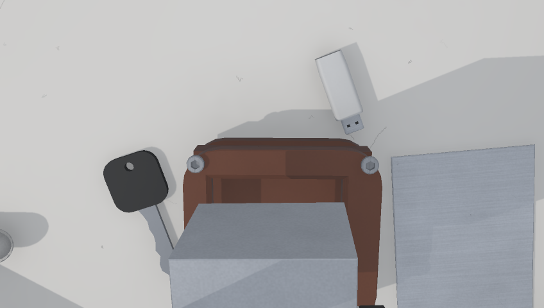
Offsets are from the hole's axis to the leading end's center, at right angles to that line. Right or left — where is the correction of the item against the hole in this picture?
Right

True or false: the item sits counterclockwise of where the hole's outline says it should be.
True.

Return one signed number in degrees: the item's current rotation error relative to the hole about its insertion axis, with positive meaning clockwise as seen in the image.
-1.7

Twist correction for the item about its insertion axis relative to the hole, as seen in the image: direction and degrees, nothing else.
clockwise 1.7°

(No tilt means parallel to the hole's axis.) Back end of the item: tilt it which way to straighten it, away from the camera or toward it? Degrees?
Toward the camera, 1.5°

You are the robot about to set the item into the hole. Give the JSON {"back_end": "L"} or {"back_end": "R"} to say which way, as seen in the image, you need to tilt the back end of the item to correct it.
{"back_end": "R"}

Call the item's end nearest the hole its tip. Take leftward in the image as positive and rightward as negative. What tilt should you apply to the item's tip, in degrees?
2.2°
